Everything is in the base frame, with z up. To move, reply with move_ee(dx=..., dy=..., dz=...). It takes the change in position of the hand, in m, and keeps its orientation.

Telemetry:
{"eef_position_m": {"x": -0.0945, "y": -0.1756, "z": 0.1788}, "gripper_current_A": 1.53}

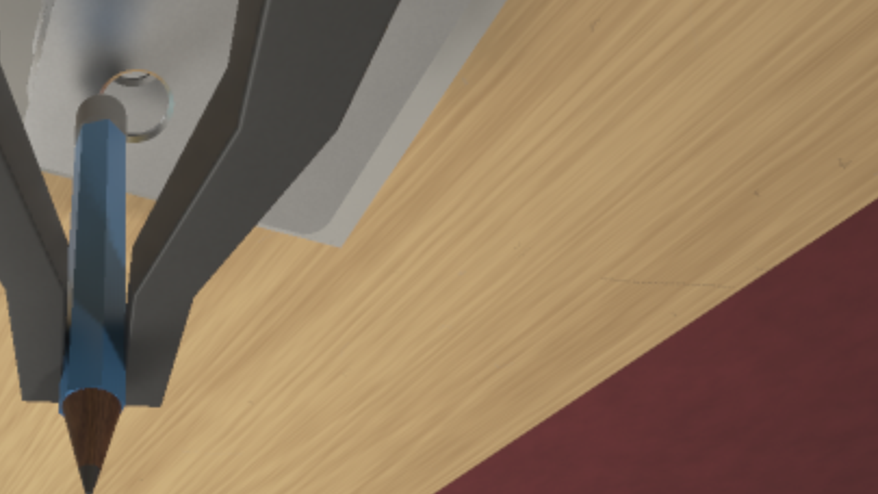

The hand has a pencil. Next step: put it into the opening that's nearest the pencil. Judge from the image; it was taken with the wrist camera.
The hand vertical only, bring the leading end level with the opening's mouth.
move_ee(dx=0.0000, dy=0.0000, dz=-0.0071)
